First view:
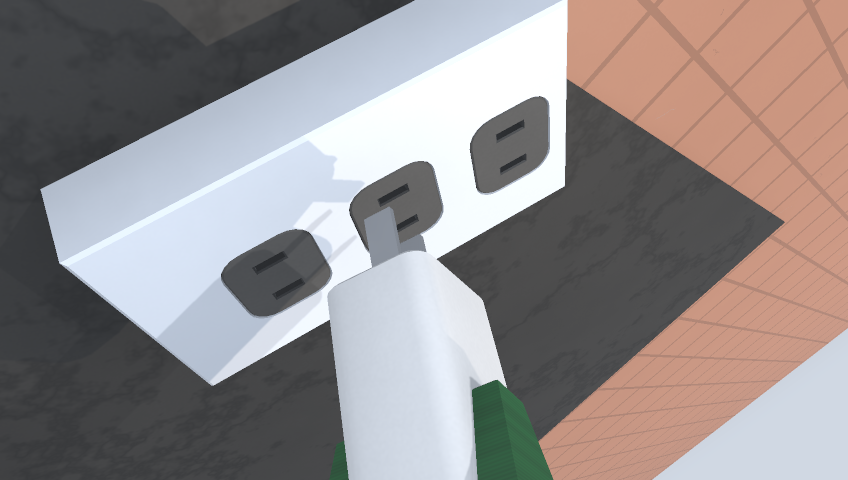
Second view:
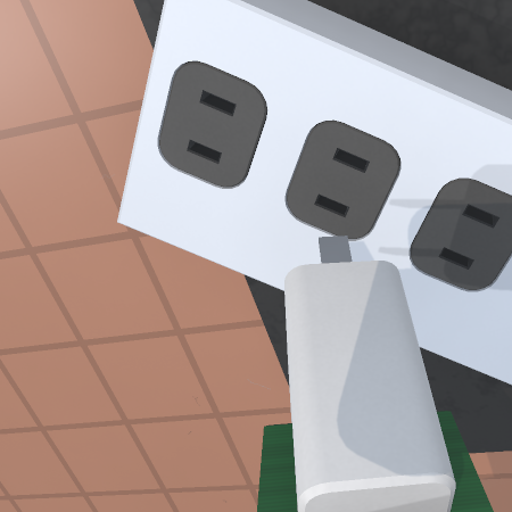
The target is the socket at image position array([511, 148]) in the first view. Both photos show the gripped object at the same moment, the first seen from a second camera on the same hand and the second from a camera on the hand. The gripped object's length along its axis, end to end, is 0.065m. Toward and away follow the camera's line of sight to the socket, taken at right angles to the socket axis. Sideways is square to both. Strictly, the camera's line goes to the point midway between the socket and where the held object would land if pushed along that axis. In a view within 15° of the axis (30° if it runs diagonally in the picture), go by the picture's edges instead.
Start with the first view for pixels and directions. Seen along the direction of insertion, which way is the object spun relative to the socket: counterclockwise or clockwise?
It's spun counterclockwise.
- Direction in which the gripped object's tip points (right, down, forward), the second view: [-0.12, -0.63, 0.77]
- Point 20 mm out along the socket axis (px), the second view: (177, 163)
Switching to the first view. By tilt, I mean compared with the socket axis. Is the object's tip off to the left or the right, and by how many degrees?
The right, 17°
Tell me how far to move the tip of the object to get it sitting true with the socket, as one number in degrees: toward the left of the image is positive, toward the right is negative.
17°
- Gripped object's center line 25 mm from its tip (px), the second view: (344, 341)
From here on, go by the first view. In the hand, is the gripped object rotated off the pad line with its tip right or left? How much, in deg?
0°
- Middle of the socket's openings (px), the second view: (210, 128)
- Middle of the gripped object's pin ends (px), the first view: (394, 227)
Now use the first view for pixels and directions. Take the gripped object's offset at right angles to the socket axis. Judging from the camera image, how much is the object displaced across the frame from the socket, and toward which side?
32.4 mm toward the left
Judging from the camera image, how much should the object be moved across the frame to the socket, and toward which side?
32.4 mm toward the right
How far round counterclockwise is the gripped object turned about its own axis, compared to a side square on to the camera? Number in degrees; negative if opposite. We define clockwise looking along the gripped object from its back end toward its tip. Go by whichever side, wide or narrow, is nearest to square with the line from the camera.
25
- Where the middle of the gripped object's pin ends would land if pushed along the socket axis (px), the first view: (369, 189)
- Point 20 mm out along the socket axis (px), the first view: (559, 202)
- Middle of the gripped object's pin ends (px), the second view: (332, 260)
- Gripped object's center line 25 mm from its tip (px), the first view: (414, 328)
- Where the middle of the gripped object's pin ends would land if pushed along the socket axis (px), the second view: (341, 233)
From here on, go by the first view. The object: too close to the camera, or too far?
Too close
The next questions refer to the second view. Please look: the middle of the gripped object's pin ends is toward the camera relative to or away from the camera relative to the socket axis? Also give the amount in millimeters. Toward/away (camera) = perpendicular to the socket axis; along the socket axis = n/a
Away, 6.2 mm
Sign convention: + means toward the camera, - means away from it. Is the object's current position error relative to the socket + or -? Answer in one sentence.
The error is -.
